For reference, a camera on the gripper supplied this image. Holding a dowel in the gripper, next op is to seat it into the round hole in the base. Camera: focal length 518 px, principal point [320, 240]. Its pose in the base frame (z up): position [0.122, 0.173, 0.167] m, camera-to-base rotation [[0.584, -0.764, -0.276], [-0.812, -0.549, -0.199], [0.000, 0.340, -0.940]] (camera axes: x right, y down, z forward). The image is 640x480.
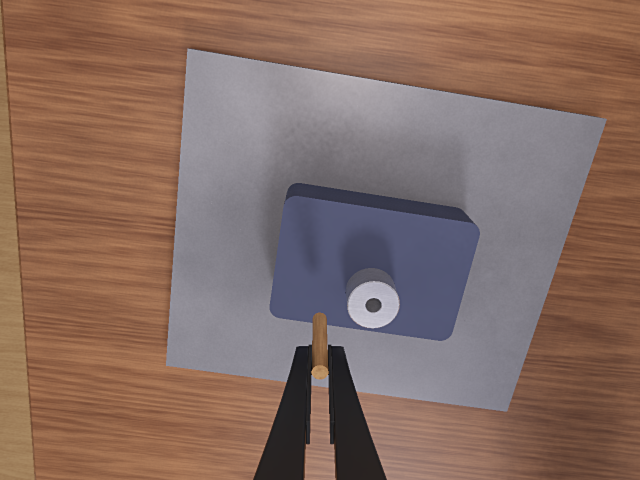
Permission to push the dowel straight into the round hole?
No. Move the dowel 20.1 mm right and 3.2 mm to the near side. Then push it straight in.

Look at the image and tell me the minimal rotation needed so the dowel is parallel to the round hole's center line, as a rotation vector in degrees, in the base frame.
[0, 0, 0]

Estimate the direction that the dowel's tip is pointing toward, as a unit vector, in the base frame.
[0.00, 0.01, -1.00]

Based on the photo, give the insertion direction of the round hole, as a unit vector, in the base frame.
[0.00, 0.00, -1.00]

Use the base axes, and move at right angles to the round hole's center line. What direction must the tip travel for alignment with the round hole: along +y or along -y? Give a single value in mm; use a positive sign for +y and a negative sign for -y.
-12.8
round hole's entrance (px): [373, 305]
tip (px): [319, 318]
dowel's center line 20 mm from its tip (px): [319, 348]
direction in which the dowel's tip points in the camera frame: [0.00, -0.35, 0.94]
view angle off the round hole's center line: 28°

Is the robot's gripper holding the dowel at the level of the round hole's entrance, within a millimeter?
yes
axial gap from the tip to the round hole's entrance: 0.2 mm
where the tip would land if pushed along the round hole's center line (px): [319, 318]
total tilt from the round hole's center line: 1°
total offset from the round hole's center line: 20.3 mm
